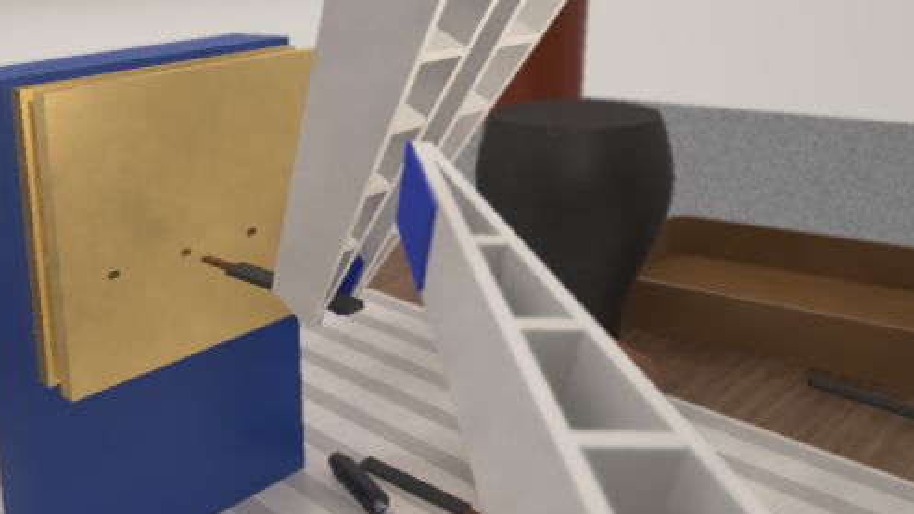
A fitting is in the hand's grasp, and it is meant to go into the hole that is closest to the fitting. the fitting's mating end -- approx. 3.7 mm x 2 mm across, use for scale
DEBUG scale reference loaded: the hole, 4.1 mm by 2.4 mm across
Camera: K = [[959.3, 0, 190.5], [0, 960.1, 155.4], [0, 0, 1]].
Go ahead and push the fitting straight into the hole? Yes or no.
Yes. It's lined up and straight, so guide it straight in.
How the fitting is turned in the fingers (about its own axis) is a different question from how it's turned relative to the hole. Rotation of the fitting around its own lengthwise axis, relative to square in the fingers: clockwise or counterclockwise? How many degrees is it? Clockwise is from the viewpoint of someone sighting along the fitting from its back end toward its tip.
Can't tell exactly from this view: somewhere between 15.0° clockwise and 33.0° counterclockwise. I'd look again from closer, or from another side.
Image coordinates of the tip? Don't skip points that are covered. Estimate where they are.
(205, 258)
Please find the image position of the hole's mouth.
(186, 252)
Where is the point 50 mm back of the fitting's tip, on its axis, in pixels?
(330, 300)
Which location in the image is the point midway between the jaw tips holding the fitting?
(309, 301)
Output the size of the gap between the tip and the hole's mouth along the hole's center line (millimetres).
9 mm
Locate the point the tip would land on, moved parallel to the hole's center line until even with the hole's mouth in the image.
(186, 252)
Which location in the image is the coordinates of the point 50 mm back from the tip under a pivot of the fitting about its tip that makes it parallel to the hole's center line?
(329, 300)
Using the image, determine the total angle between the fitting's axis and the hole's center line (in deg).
0.4°
